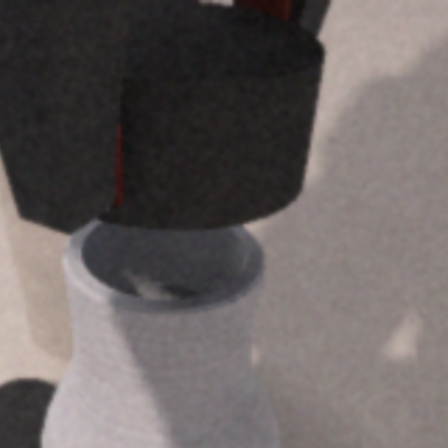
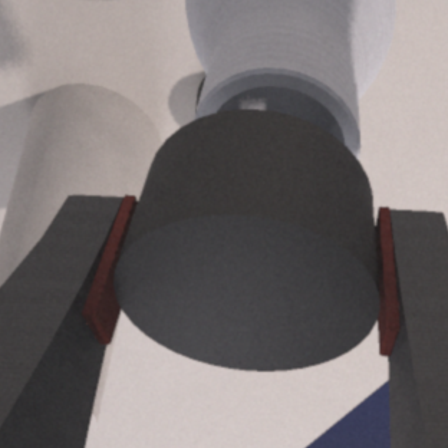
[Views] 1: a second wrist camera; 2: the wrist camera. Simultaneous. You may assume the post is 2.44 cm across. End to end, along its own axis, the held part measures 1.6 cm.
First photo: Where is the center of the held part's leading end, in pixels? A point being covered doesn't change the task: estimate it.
(170, 163)

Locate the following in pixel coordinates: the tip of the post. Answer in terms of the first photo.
(164, 249)

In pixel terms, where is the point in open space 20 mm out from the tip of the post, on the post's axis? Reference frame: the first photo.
(165, 105)

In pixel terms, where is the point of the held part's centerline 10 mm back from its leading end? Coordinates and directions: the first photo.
(171, 86)

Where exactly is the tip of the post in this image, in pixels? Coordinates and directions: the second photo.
(276, 151)

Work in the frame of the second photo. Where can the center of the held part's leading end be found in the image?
(262, 208)

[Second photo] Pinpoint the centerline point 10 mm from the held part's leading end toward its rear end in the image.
(254, 266)

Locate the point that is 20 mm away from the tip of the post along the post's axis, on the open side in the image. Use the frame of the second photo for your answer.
(265, 254)

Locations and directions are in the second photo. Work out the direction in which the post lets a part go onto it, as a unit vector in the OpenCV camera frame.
[0.03, -0.81, 0.58]

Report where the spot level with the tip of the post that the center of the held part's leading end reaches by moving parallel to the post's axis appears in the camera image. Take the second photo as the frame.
(269, 150)

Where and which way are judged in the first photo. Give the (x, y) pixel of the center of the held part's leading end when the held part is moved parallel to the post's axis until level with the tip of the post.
(169, 245)

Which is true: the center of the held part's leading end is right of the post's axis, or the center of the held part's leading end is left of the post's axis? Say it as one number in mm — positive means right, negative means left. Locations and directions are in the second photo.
-1

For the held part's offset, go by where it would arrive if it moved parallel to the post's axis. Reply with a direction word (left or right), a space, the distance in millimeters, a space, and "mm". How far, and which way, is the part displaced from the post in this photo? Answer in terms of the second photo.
left 1 mm

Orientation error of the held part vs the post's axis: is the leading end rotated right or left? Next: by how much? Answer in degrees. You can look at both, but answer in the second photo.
0 deg
